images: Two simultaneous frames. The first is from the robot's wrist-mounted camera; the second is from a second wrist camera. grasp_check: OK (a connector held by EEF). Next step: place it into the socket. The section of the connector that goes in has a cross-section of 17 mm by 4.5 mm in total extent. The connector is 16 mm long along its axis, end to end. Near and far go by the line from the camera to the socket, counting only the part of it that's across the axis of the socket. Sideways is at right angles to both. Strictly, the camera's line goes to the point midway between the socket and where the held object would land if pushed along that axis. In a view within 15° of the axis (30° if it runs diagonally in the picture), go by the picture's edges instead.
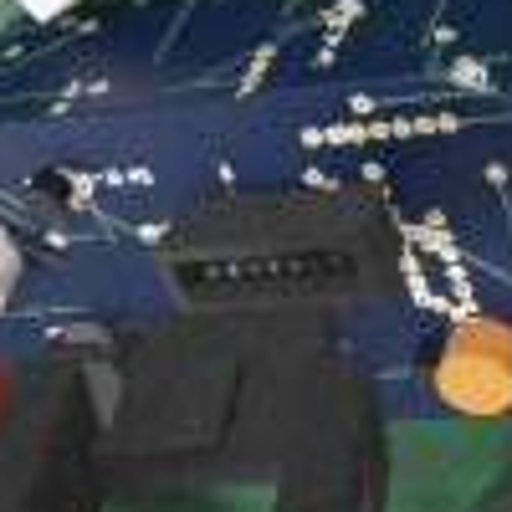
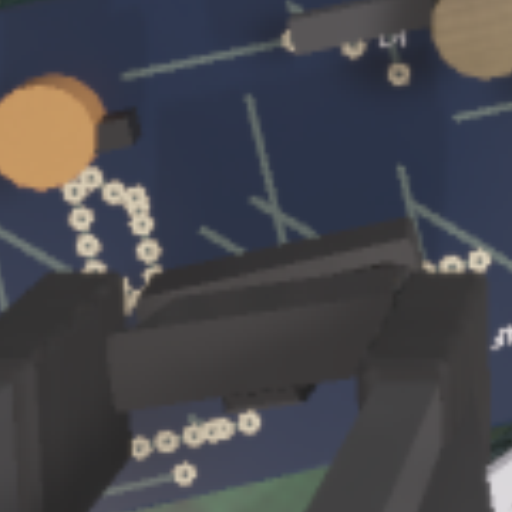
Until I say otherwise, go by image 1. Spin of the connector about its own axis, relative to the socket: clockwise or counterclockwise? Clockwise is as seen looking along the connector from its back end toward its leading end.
Clockwise
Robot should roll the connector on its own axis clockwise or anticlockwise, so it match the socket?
anticlockwise
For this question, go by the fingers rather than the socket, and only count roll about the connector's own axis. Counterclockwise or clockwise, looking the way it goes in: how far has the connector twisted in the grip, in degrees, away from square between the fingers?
counterclockwise, 7.8 degrees
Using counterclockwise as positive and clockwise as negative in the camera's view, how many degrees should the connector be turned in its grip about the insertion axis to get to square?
-7.8°
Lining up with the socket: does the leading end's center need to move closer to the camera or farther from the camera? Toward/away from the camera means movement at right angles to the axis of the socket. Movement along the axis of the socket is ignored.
Closer
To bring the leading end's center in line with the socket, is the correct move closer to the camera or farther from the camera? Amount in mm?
2.1 mm closer
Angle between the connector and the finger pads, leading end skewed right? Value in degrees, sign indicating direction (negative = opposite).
2.7
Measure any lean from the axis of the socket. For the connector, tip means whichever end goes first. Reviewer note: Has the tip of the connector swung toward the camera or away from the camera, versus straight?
The tip has swung 3.1° toward the camera.
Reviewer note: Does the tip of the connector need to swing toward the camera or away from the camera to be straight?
The tip needs to swing 3.1° away from the camera.
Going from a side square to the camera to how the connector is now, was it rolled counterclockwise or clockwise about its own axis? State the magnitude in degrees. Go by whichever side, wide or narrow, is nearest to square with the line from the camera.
29.2° counterclockwise
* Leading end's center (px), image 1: (244, 322)
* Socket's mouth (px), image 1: (268, 277)
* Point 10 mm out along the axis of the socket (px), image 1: (234, 352)
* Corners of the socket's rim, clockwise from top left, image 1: (168, 263), (350, 248), (368, 292), (190, 306)
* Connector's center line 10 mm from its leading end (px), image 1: (220, 409)
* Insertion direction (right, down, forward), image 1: [0.13, -0.71, 0.69]
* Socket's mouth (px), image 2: (284, 319)
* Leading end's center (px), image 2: (295, 311)
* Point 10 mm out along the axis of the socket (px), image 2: (272, 358)
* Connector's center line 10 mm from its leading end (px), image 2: (272, 335)
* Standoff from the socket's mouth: 4.3 mm
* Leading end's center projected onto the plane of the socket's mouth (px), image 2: (300, 295)
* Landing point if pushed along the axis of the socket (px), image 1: (259, 291)
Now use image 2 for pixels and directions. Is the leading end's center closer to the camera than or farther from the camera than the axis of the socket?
Closer
